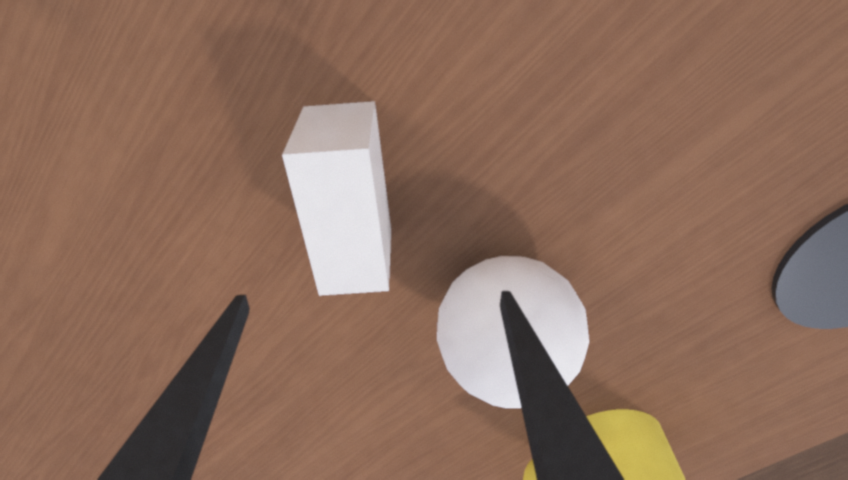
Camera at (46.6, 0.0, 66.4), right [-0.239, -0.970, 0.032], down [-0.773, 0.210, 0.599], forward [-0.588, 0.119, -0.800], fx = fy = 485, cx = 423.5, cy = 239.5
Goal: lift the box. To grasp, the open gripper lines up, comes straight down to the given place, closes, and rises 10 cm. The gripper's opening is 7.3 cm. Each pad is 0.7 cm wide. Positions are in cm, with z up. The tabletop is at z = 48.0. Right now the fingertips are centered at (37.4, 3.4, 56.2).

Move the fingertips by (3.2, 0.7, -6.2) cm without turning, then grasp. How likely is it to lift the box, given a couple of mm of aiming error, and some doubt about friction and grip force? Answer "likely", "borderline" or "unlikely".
borderline

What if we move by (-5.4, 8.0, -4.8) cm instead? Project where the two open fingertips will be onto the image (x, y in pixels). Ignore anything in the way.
(166, 344) and (328, 341)

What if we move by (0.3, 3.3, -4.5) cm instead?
(192, 227) and (391, 225)

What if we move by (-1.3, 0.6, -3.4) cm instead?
(274, 262) and (475, 259)

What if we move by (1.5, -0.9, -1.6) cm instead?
(266, 223) and (513, 220)

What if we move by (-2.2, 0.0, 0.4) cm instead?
(277, 360) and (512, 356)

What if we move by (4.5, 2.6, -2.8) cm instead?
(117, 141) and (373, 139)

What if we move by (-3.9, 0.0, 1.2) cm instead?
(293, 415) and (524, 410)
